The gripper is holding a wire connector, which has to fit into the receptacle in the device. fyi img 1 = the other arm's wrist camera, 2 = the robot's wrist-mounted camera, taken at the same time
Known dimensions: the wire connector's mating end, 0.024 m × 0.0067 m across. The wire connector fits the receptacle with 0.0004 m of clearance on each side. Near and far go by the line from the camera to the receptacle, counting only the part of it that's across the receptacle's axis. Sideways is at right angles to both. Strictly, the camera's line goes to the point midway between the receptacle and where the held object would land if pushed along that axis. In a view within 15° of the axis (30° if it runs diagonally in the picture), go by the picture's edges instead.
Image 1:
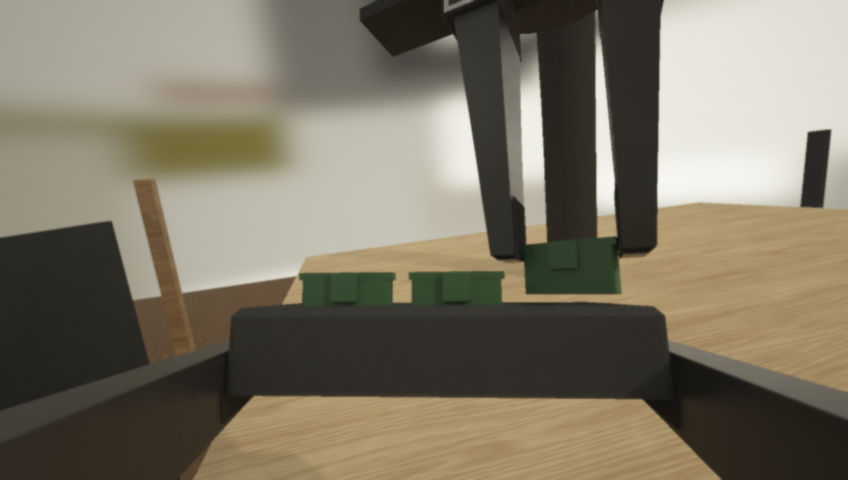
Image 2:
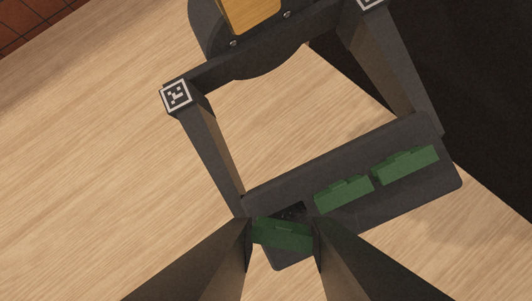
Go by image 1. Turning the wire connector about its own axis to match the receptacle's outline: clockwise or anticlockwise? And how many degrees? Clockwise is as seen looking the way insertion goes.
36° anticlockwise
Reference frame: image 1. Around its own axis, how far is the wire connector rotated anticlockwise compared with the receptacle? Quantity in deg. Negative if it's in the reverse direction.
-36
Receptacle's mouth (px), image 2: (282, 217)
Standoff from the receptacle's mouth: 2.5 mm
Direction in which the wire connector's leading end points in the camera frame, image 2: [0.06, -0.01, 1.00]
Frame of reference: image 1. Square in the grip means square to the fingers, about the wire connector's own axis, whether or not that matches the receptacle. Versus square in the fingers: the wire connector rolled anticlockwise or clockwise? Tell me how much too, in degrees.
11° clockwise
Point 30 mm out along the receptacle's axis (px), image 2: (283, 245)
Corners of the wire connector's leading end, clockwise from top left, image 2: (257, 215), (307, 224), (305, 238), (255, 228)
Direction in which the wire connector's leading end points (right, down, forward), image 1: [0.01, 0.99, -0.15]
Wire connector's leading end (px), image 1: (571, 294)
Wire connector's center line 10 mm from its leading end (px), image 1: (568, 258)
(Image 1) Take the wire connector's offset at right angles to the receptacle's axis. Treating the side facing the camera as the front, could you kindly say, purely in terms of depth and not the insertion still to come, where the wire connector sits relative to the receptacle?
Behind it
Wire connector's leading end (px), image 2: (281, 226)
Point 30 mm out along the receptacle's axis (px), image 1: (560, 195)
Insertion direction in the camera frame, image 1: [0.01, 0.99, -0.15]
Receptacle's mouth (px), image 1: (567, 304)
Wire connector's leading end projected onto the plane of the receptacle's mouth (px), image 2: (281, 224)
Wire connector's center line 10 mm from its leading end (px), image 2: (281, 235)
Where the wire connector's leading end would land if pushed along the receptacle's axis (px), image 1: (571, 303)
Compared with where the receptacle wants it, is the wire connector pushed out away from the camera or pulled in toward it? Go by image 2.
Pushed out
